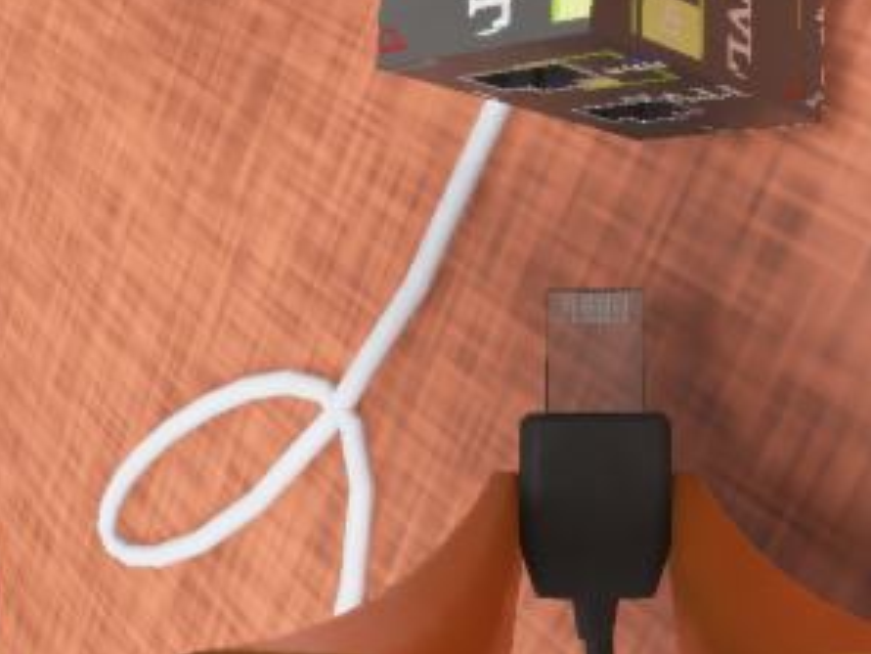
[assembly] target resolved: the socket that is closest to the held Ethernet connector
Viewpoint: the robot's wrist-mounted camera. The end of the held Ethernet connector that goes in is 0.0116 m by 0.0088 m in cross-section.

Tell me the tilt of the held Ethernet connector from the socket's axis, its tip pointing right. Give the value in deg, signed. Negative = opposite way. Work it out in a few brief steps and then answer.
Tip at (595, 290)
30 mm back along its center line: (595, 537)
If it were straight, that would be at (589, 537)
The difference has a component of 5.8 px right
At about 8.26 px/mm, that's 5.8 / 8.26 = 0.7 mm
Its back end leans asin(0.7 / 30) = 1° that way, so its tip points left
Answer: -1
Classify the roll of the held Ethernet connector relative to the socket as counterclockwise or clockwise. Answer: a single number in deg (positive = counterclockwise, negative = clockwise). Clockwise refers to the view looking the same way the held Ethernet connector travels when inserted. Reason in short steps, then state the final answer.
Across its tip, its midline runs from (547, 290) to (643, 290)
Matched to the socket, that would run from (557, 291) to (635, 288)
So it's rolled about 36° clockwise
Answer: -36
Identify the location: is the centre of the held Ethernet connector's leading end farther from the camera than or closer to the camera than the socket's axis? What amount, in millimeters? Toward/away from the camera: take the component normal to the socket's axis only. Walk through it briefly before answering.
Tip at (595, 290), socket at (636, 110)
Gap along the axis ≈ 21.2 mm
Pushed straight in, it lands at (599, 117)
Its miss has a component of 8.1 px farther from the camera
Scale that way ≈ 1.62 px/mm
Offset = 8.1 / 1.62 = 5.0 mm
Answer: 5.0 mm farther
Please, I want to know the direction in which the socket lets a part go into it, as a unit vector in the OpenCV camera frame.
[0.02, -1.00, 0.08]
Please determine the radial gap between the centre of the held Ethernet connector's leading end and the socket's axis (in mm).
6.7
